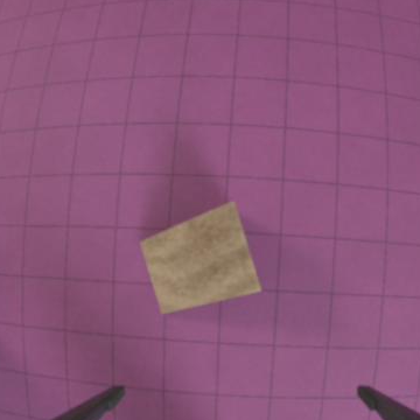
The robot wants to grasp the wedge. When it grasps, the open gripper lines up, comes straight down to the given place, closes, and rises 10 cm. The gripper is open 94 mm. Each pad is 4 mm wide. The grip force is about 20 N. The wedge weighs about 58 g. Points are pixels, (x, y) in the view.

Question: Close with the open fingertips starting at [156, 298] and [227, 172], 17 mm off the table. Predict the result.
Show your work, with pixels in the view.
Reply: Way in: clear.
The fingers overlap it by 19 mm from their tips.
They meet a corner or a slope.
That's too steep for friction to hold.
Answer: It slips out of the fingers as they lift.
